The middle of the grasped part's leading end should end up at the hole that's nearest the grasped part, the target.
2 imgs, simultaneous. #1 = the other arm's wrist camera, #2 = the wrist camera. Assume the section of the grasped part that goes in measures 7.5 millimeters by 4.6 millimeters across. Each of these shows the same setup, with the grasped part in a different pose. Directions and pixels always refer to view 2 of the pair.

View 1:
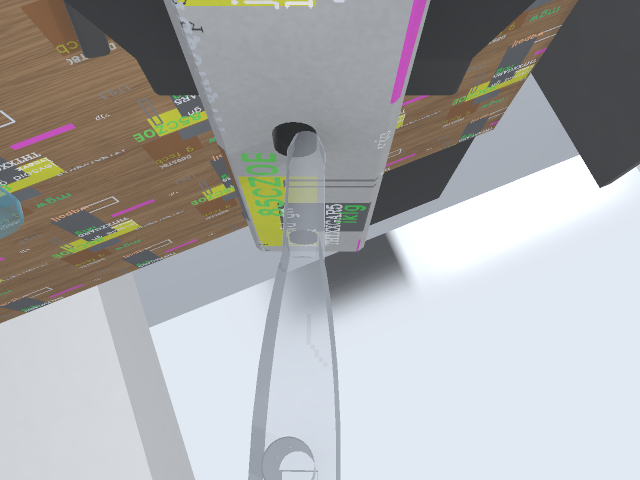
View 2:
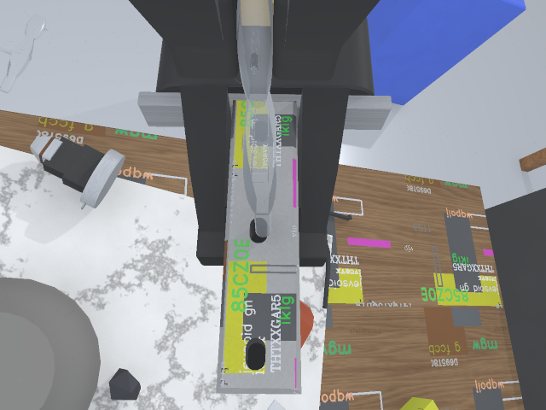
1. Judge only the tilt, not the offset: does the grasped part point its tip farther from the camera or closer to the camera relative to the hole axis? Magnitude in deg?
Closer, 7.1°
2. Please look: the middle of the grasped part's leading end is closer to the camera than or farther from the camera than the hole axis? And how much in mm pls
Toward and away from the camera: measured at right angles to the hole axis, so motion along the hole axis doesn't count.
Closer, 0.1 mm
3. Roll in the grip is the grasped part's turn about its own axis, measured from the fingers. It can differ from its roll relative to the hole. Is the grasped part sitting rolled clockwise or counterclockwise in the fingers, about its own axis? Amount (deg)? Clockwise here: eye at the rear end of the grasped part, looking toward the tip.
Clockwise, 0.2°
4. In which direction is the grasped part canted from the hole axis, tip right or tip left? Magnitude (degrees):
Right, 0.3°
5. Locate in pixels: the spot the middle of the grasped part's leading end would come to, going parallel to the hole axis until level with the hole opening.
(263, 230)
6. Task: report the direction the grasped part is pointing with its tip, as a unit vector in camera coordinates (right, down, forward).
[0.00, 0.51, 0.86]

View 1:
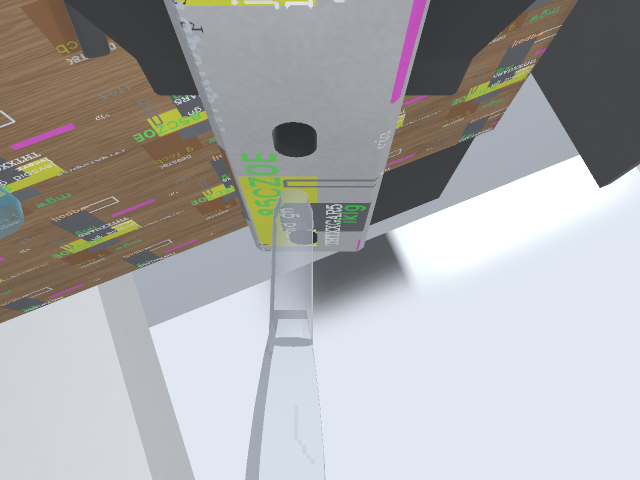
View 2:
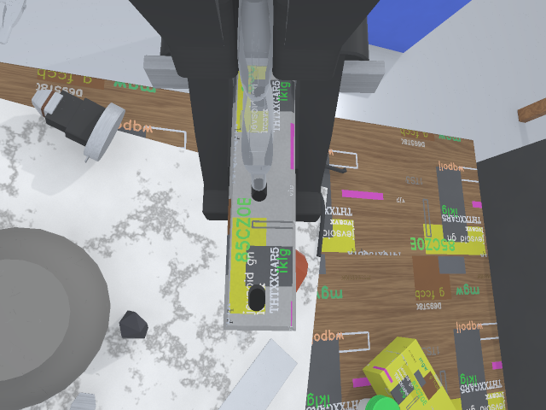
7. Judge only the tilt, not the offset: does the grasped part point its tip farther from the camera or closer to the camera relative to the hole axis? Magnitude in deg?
0.0°
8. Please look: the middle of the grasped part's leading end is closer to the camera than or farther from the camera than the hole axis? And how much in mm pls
0.0 mm
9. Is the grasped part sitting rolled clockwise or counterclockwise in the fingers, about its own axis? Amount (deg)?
0.0°
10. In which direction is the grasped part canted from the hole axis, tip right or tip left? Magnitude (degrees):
0.0°
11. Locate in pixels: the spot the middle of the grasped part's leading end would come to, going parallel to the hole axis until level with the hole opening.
(259, 189)
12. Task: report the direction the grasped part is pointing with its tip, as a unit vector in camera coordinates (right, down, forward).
[-0.02, 0.29, 0.96]

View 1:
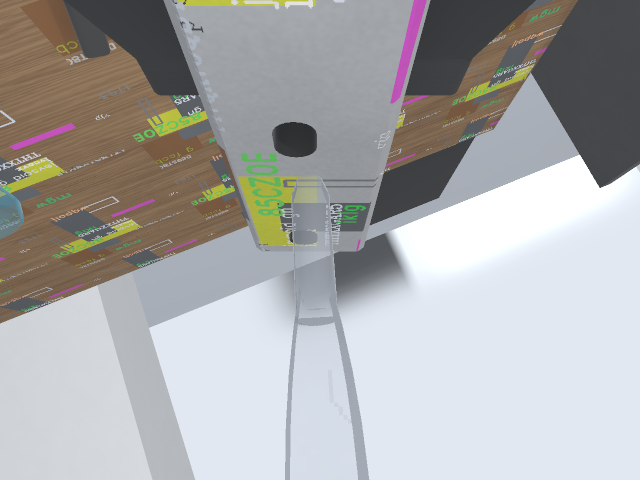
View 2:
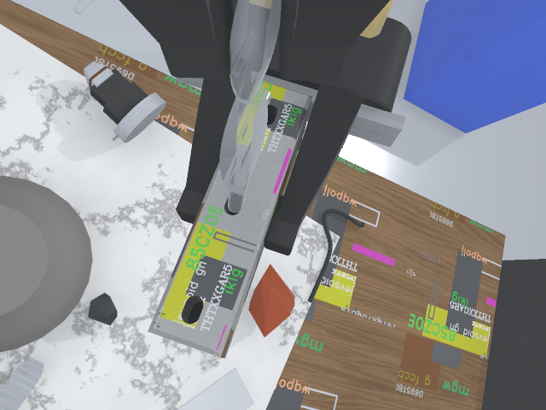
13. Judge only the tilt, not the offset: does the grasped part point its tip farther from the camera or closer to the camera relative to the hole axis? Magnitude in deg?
Closer, 2.3°
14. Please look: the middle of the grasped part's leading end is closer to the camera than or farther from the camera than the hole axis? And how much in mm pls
Closer, 2.6 mm
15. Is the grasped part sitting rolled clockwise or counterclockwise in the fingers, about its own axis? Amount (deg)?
Clockwise, 18.5°
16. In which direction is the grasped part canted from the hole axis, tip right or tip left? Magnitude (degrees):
Left, 4.6°
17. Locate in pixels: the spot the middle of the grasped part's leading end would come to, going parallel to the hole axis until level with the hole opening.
(237, 210)
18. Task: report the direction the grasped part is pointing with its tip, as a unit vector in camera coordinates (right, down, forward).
[-0.12, 0.40, 0.91]

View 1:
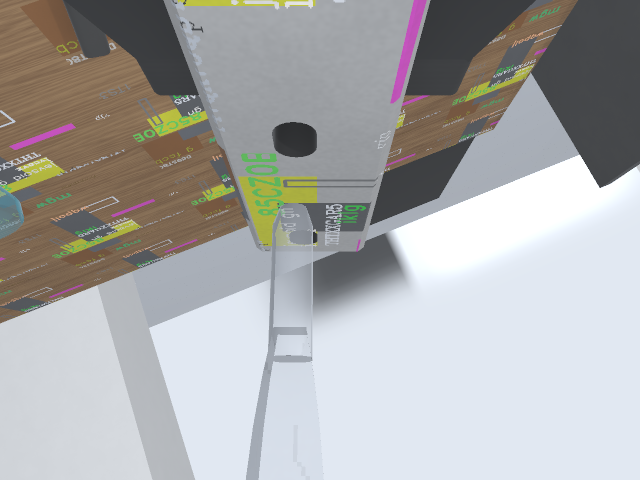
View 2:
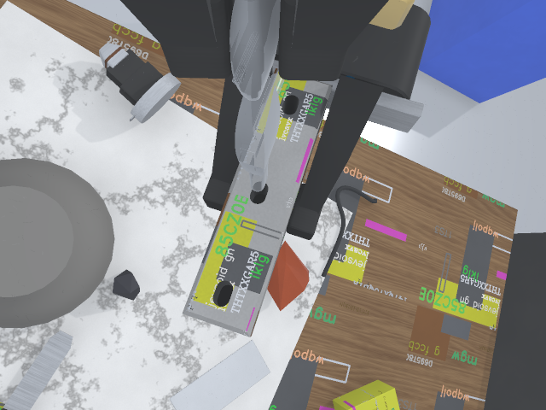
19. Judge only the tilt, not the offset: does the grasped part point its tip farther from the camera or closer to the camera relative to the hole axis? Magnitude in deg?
Closer, 0.2°
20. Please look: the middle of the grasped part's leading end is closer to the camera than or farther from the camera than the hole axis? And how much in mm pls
0.0 mm
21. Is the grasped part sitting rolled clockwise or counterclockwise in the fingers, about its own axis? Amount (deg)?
Clockwise, 17.6°
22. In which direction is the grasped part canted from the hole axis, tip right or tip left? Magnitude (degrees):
0.0°
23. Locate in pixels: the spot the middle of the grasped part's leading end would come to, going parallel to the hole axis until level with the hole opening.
(259, 192)
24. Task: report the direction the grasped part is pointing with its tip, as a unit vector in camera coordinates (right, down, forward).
[-0.02, 0.29, 0.96]

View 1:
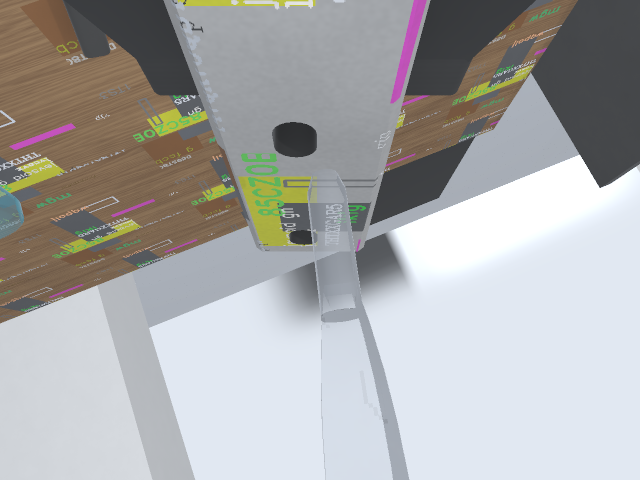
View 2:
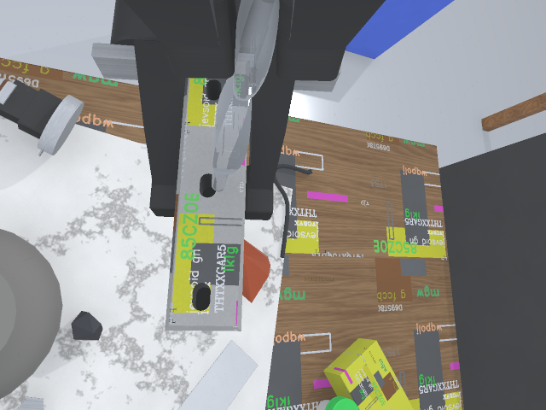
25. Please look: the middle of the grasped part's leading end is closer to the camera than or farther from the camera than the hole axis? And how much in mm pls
Closer, 1.3 mm
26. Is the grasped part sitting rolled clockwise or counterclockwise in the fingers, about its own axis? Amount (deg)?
Counterclockwise, 0.1°
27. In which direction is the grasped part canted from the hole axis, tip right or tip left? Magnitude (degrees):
Left, 6.4°
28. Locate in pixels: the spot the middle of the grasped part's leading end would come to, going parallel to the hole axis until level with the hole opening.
(218, 187)
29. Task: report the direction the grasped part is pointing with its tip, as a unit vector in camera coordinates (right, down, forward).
[-0.20, 0.29, 0.93]

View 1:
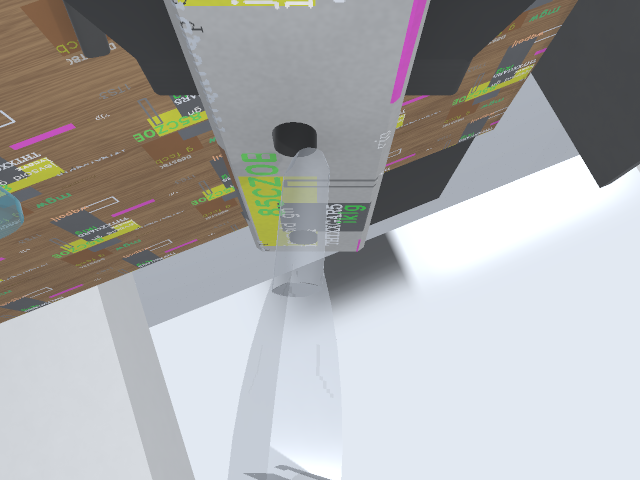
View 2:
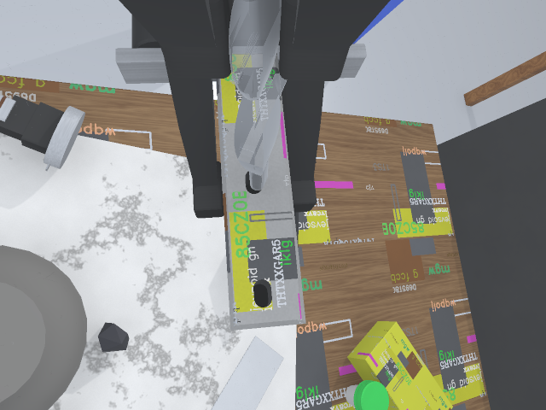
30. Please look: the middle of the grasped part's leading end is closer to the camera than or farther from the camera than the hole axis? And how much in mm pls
Closer, 0.5 mm
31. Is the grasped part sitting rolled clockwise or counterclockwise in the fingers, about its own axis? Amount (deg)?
Clockwise, 20.1°
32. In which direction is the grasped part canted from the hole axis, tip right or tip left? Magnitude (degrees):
Right, 3.8°
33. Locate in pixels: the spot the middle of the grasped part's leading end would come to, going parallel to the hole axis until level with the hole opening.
(258, 184)
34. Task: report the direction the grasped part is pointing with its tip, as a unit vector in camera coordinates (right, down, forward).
[-0.02, 0.29, 0.96]
